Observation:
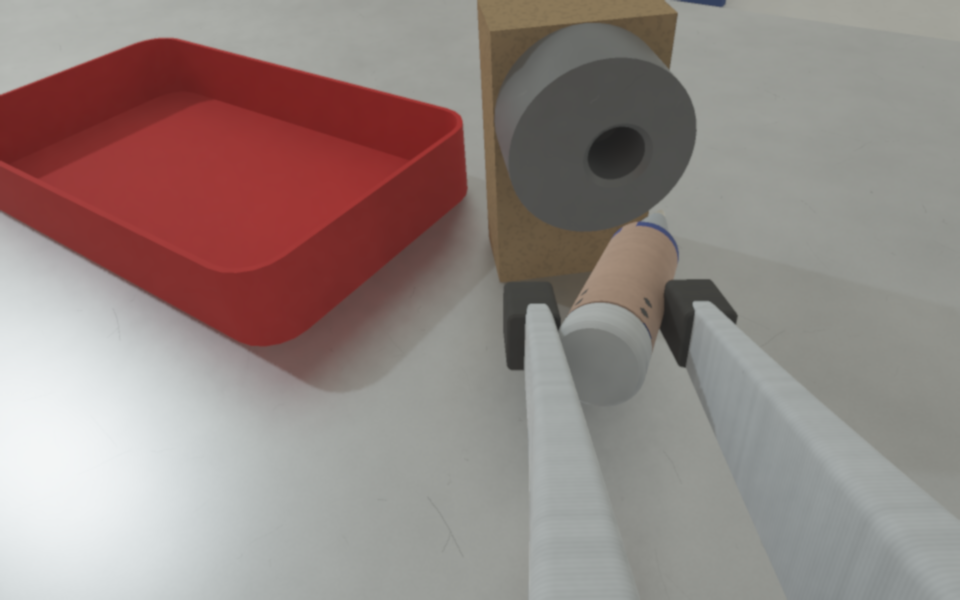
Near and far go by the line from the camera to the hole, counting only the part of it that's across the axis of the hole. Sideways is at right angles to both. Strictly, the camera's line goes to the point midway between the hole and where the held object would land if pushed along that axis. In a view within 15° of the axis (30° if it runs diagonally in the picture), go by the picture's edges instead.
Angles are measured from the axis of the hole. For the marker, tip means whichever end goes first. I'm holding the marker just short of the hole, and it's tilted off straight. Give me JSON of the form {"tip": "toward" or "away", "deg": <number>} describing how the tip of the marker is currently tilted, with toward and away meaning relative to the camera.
{"tip": "away", "deg": 29}
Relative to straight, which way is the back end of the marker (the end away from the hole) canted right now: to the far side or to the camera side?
Camera side
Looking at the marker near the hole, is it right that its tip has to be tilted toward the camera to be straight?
Yes
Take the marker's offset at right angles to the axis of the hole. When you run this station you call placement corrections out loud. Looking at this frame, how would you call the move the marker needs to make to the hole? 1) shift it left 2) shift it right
1
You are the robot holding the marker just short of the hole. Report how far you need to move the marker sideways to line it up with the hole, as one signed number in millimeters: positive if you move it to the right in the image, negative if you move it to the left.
-2.4 mm
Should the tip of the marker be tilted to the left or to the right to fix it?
The tip should be tilted to the left.
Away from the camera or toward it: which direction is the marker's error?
Away from the camera.
